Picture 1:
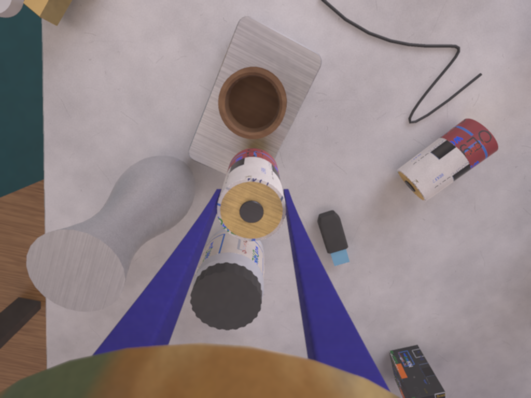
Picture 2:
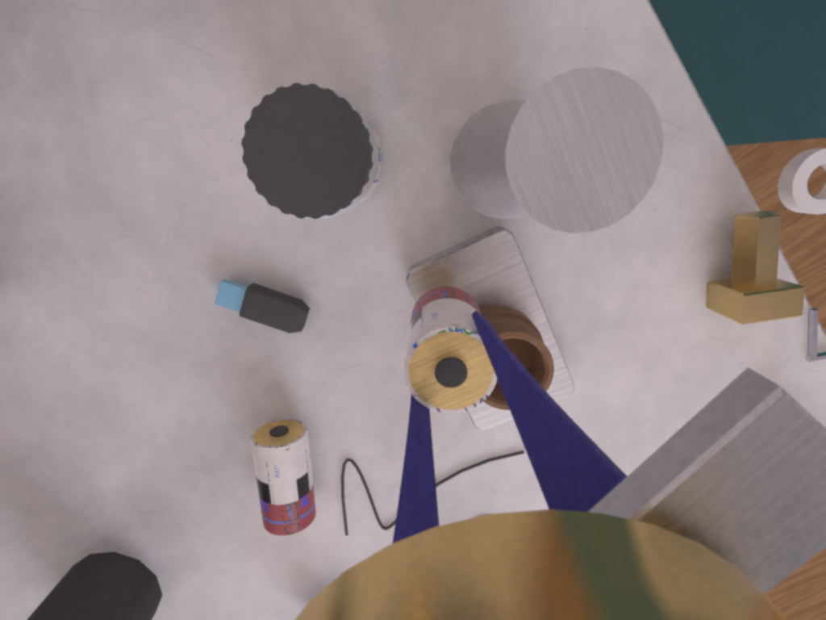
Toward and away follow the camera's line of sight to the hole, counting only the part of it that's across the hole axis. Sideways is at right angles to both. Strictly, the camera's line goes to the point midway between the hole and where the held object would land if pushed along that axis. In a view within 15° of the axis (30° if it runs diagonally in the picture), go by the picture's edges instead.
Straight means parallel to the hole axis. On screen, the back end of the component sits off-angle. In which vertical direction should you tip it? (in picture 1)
Up
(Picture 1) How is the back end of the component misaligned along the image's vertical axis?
Tilted down
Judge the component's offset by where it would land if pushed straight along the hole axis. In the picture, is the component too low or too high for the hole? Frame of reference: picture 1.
It's too low in the picture.
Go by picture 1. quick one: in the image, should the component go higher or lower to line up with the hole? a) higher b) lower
a
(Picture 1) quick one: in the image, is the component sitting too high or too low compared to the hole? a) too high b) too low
b
